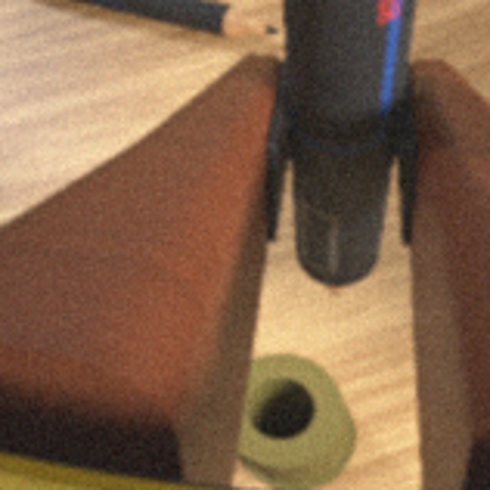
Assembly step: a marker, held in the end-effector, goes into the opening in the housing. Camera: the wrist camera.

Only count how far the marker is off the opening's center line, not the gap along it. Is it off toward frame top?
Yes

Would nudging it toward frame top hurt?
Yes

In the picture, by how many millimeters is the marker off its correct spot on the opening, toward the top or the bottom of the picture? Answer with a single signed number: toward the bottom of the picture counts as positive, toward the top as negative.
-8 mm

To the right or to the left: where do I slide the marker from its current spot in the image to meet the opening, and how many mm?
To the left, 15 mm

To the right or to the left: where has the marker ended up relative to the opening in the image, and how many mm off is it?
To the right, 15 mm

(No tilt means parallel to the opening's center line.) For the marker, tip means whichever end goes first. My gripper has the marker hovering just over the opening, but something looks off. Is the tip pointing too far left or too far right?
Too far left.

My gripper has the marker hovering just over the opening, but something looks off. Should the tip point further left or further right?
Further right.

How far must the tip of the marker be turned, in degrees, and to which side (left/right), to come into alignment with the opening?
3 degrees, right
